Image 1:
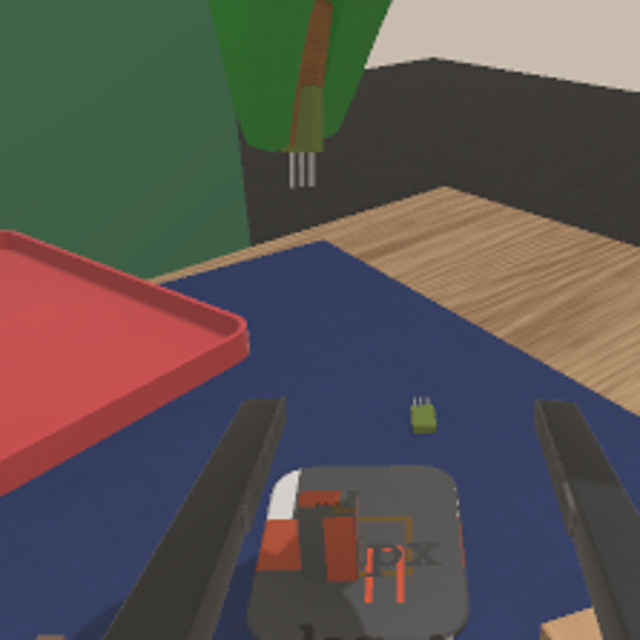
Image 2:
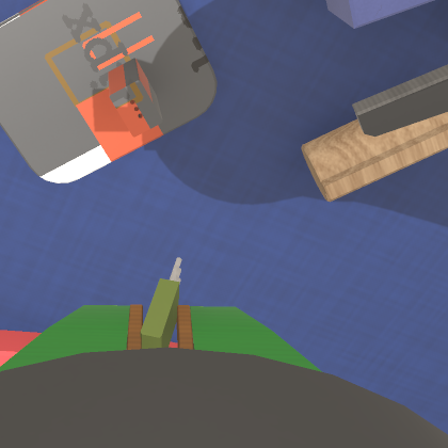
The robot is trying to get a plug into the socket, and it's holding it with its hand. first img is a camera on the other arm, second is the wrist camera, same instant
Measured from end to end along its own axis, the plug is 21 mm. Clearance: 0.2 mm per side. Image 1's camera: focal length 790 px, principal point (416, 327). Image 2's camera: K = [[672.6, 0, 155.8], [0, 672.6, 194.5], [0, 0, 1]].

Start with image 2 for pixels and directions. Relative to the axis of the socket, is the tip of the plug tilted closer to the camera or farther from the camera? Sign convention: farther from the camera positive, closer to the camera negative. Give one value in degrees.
-5

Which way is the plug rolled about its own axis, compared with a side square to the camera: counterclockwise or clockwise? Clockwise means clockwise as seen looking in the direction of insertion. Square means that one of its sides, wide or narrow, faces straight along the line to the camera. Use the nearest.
counterclockwise

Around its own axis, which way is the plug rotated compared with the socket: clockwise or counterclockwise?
clockwise

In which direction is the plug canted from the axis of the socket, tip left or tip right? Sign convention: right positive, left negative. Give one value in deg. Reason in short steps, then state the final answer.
Tip at (178, 269)
10 mm back along its center line: (166, 306)
If it were straight, that would be at (185, 301)
The difference has a component of 19.7 px left
At about 5.68 px/mm, that's 19.7 / 5.68 = 3.5 mm
Its rear end leans asin(3.5 / 10) = 20° that way, so its tip points right
Final answer: 20
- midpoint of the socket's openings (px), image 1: (327, 503)
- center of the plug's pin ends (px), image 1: (301, 187)
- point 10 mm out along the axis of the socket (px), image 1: (324, 474)
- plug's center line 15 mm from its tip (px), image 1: (301, 115)
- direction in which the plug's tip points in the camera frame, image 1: [-0.01, 0.99, 0.13]
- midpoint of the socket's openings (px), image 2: (136, 109)
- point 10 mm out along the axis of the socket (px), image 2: (138, 121)
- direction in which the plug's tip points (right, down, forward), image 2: [0.25, -0.57, 0.78]
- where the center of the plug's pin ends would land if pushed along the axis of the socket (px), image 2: (145, 103)
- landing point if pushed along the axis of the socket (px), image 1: (326, 512)

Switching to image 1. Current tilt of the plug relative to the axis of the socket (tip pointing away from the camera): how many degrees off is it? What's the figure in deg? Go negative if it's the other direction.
-21

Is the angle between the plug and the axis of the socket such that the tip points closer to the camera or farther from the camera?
closer
